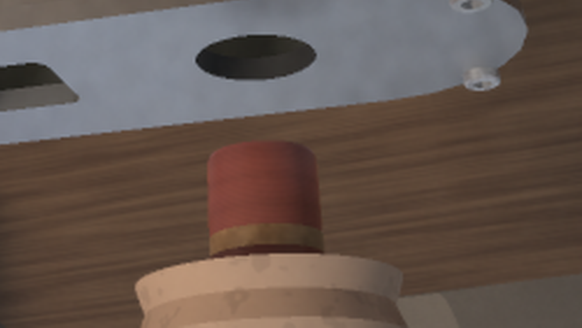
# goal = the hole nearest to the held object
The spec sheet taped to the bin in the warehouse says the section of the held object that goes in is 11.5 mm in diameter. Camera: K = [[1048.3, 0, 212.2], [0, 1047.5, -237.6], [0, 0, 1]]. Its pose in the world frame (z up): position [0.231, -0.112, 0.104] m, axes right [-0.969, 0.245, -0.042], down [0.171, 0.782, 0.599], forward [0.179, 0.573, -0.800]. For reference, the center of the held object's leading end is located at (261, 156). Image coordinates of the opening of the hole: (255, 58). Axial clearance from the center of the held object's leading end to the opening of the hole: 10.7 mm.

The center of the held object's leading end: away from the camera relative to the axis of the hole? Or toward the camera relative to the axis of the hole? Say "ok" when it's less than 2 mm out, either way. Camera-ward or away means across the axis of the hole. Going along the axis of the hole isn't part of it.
ok
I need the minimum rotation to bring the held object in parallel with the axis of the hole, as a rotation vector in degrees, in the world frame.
[0, 0, 0]
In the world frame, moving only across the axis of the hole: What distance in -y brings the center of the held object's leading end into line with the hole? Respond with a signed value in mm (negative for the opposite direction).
0.0
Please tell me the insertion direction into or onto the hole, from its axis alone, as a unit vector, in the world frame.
[0.00, -0.28, -0.96]
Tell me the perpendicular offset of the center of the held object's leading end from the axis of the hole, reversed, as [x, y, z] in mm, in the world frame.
[0.0, 0.0, 0.0]
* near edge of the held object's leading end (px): (260, 140)
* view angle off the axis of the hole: 69 deg
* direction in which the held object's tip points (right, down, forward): [-0.03, -0.80, 0.60]
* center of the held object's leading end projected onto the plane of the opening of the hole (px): (256, 58)
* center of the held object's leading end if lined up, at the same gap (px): (261, 156)
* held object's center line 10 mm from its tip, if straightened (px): (267, 259)
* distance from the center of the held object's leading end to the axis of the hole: 0.0 mm
